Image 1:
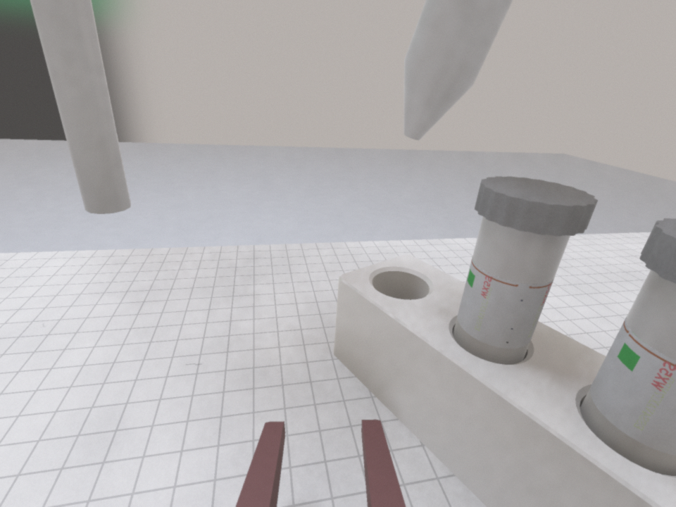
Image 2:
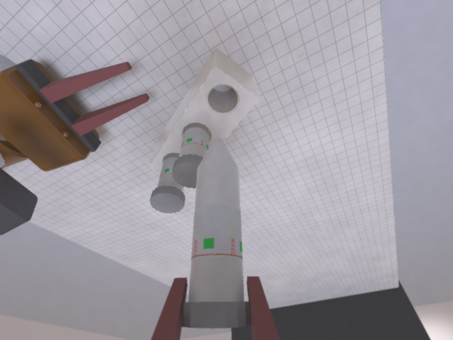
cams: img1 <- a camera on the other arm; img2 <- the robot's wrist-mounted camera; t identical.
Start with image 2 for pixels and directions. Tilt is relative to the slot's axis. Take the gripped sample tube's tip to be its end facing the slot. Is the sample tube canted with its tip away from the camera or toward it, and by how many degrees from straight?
Tip toward the camera, 15.1°

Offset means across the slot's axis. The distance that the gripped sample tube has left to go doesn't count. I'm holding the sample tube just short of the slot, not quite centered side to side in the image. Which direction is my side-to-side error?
Leftward.

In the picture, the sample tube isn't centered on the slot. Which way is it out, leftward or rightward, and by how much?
Leftward, 4 mm

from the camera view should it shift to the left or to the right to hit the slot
to the right

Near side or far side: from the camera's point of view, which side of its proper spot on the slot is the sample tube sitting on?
Near side
